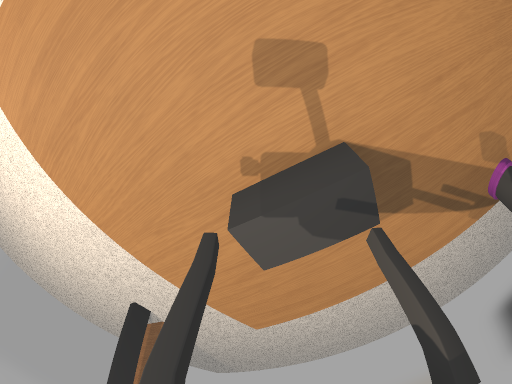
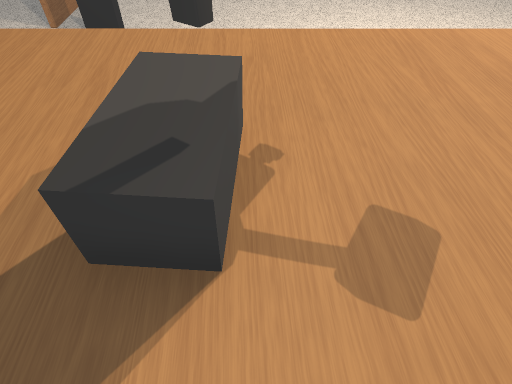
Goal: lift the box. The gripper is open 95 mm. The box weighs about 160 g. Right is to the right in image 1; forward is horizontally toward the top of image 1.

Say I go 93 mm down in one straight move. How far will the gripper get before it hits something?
About 62 mm
